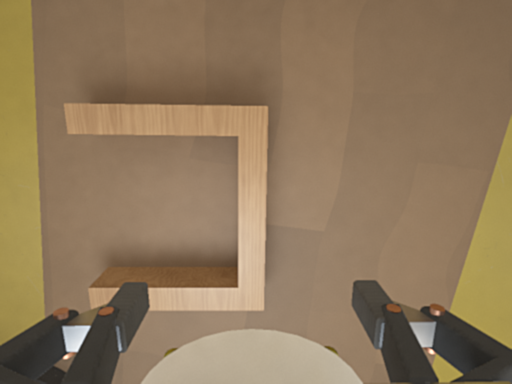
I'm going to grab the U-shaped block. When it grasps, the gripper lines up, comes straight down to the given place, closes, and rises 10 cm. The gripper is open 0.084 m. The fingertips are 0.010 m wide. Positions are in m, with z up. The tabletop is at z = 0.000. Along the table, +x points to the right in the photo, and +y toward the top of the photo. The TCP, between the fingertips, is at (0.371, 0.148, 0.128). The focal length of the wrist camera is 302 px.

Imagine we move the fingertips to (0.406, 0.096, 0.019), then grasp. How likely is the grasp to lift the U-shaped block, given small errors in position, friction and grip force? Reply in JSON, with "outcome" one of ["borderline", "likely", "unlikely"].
{"outcome": "unlikely"}

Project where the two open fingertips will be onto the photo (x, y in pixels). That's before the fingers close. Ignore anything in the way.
(241, 274) and (346, 273)

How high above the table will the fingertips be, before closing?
0.019 m

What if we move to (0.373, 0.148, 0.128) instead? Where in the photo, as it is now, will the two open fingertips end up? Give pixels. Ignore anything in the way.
(154, 295) and (356, 293)

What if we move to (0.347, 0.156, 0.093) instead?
(122, 242) and (284, 241)

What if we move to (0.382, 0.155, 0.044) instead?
(204, 214) and (328, 213)

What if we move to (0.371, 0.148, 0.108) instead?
(162, 271) and (338, 269)

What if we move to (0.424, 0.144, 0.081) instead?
(269, 252) and (416, 251)

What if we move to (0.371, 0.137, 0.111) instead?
(162, 295) and (338, 293)
